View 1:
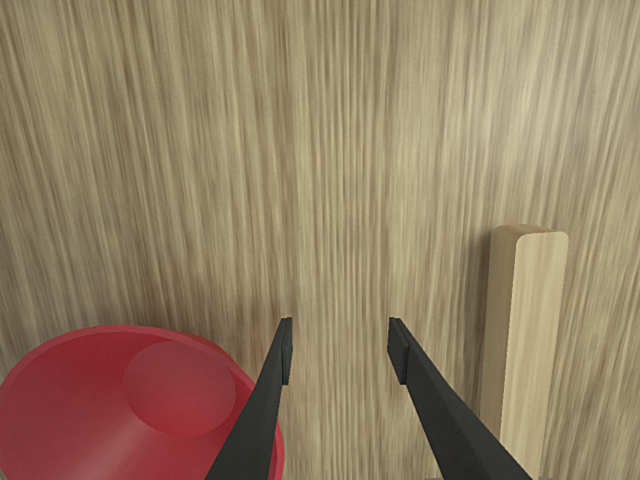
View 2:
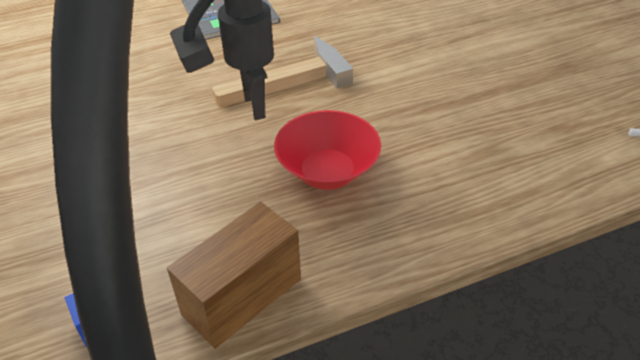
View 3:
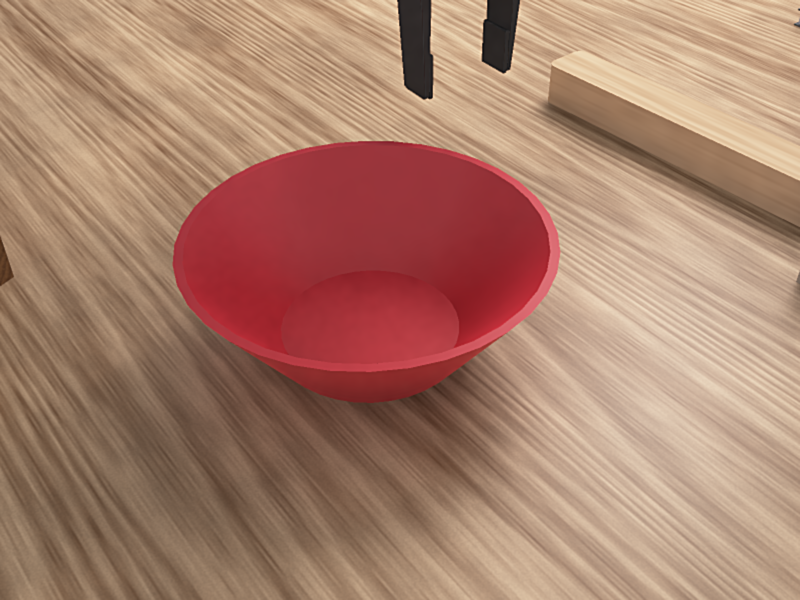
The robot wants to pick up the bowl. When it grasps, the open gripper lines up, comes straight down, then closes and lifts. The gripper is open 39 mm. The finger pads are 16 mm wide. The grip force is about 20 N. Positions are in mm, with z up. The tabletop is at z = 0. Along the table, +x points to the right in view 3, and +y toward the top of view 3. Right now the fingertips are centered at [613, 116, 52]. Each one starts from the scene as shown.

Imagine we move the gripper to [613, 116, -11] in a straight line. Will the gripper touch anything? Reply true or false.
true

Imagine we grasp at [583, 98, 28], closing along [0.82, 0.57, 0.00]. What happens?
The fingers miss it, and close on air.

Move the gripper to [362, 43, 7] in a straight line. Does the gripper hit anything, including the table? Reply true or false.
true

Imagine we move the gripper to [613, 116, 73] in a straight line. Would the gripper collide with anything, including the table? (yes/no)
no

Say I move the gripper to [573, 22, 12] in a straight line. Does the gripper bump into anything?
Yes.
